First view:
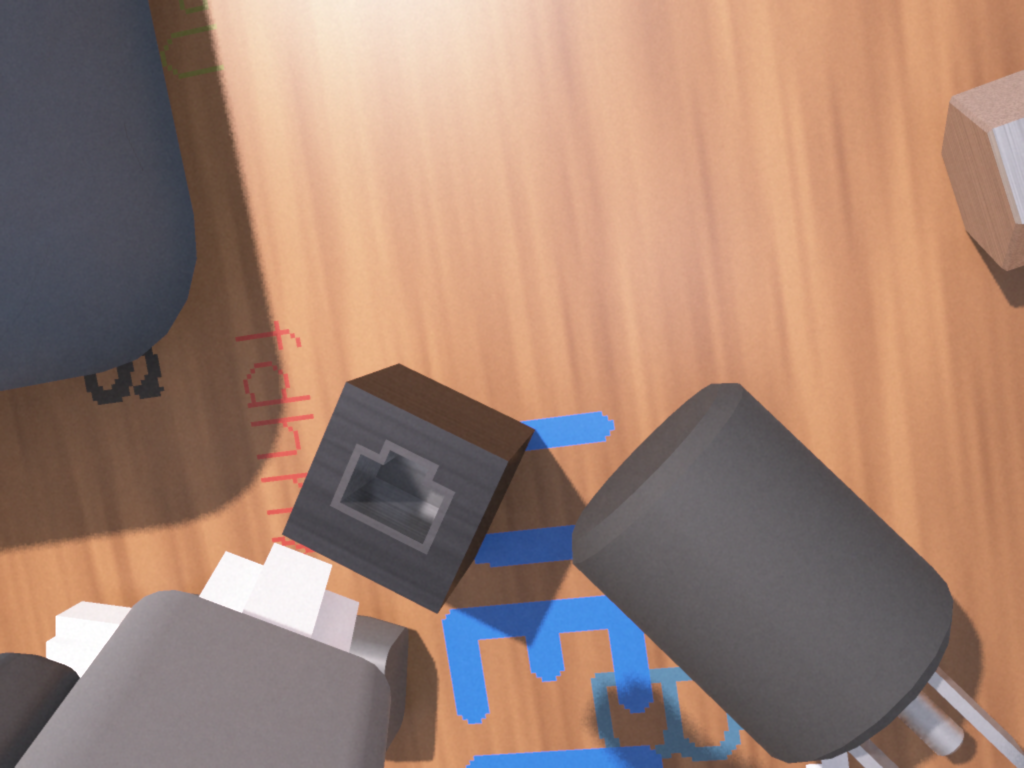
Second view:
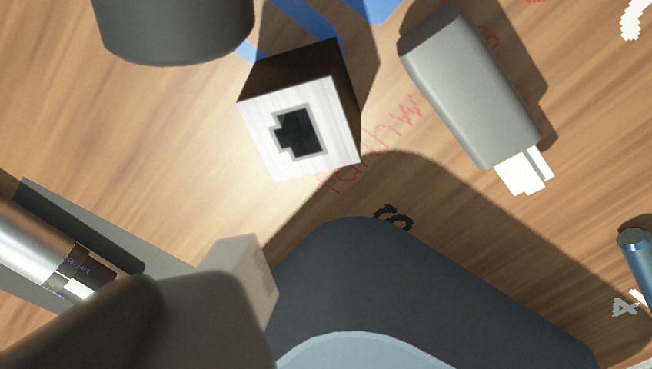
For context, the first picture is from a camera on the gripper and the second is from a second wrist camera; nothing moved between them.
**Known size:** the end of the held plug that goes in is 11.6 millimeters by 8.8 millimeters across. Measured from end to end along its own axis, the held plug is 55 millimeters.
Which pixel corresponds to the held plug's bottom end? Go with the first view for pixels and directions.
[278, 610]
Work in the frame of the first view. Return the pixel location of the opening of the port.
[391, 498]
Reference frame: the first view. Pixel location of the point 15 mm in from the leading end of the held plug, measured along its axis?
[240, 710]
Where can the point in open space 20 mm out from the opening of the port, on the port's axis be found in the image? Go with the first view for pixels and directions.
[337, 543]
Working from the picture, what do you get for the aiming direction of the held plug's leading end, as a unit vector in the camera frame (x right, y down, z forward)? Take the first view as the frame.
[-0.07, -0.21, 0.97]
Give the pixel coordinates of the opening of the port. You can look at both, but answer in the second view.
[300, 133]
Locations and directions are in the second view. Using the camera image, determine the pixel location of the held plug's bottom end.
[248, 266]
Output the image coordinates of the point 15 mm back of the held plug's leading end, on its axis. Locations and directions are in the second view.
[213, 330]
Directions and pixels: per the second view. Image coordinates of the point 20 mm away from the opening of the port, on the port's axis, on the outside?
[289, 186]
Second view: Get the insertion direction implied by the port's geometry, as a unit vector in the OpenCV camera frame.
[0.07, -0.61, 0.79]
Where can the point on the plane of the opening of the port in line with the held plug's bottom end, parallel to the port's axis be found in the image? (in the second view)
[285, 127]
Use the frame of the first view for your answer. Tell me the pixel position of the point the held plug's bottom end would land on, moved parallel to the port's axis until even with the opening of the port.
[417, 489]
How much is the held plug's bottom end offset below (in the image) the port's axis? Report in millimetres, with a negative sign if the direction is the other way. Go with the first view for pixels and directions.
-1
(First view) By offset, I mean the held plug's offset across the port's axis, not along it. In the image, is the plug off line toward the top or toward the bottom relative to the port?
Toward the top
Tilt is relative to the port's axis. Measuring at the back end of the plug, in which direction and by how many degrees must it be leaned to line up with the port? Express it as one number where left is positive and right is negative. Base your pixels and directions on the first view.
+14°
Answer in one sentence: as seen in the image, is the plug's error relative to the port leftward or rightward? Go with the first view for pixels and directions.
Its error is rightward.
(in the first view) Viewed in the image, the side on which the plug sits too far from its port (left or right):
Right
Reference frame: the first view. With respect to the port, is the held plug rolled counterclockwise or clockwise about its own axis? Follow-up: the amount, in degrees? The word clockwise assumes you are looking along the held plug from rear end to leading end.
0°
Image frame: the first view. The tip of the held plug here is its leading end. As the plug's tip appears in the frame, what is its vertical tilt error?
Tip tilted up
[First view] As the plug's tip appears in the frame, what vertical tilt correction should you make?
Tip tilted down
